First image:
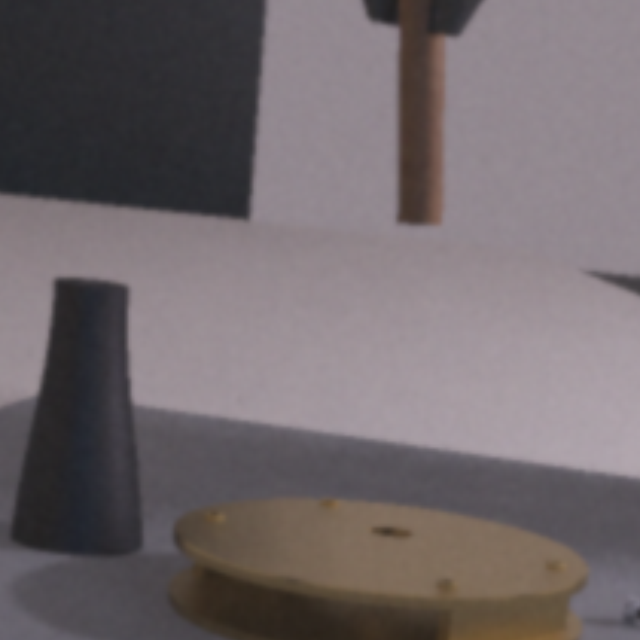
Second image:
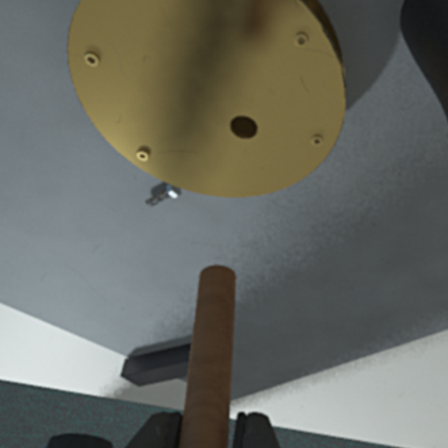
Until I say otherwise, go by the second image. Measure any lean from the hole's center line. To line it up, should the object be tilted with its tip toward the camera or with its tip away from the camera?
Tilt it 4° with its tip toward the camera.
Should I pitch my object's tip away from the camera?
No.
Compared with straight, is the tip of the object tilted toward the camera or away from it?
The tip is tilted 4° away from the camera.
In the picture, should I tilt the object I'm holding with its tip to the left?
No
